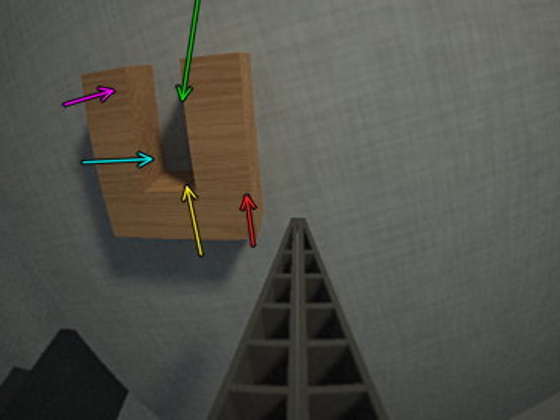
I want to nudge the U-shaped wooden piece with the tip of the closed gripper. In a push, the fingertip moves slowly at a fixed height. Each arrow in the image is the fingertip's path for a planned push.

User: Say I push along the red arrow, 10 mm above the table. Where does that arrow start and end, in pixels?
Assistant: From (253, 245) to (246, 196)

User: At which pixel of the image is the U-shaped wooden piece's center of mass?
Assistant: (176, 156)

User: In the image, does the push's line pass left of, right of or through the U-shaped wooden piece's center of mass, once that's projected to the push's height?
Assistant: Right of it

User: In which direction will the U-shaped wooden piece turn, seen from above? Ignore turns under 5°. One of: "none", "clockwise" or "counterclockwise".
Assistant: counterclockwise
